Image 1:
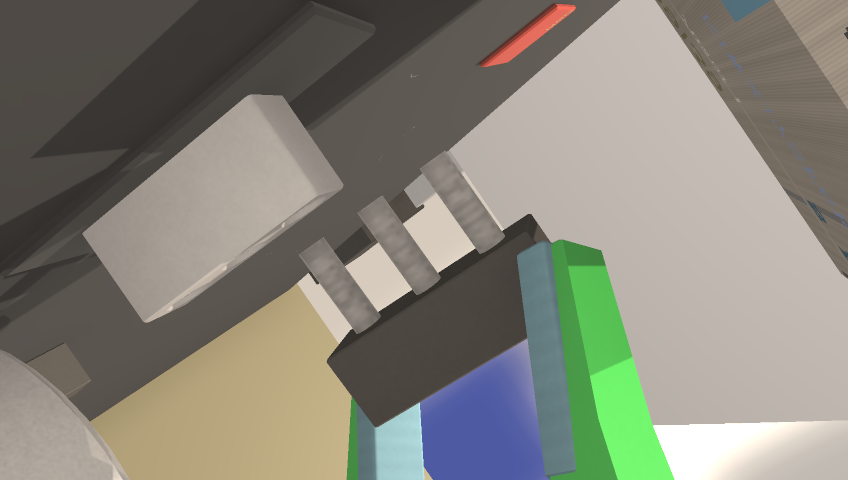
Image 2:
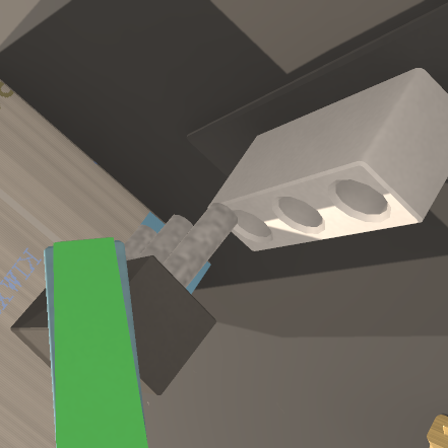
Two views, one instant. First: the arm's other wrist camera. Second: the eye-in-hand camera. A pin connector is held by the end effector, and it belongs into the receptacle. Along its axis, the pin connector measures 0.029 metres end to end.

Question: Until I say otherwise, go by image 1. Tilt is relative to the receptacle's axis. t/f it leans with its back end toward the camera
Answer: false
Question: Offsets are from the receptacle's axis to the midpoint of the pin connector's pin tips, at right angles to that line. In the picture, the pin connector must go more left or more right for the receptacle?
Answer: More left
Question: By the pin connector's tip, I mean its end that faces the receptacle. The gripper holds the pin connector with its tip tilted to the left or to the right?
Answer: The tip is tilted to the left.
